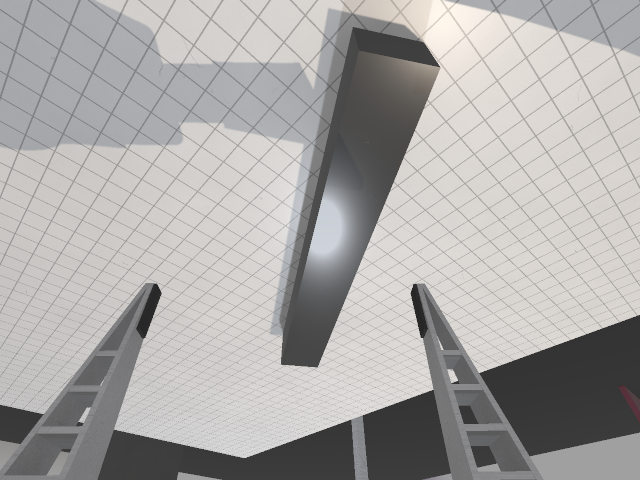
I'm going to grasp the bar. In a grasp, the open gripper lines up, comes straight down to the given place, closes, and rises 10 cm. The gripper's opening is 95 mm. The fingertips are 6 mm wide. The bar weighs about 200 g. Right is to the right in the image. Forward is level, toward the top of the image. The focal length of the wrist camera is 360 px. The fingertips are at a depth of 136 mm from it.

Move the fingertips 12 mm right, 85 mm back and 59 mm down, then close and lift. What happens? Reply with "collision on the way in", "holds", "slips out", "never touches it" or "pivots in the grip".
holds

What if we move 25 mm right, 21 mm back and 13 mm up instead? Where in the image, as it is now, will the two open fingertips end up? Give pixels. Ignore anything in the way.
(229, 347) and (471, 347)

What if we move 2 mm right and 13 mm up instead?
(153, 318) and (423, 318)

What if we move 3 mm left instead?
(151, 288) and (403, 288)

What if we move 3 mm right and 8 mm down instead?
(173, 271) and (415, 272)

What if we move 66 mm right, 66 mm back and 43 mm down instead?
(329, 298) and (489, 298)

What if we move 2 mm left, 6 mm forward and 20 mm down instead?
(164, 239) and (399, 240)

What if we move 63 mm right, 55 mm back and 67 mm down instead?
(322, 255) and (475, 255)
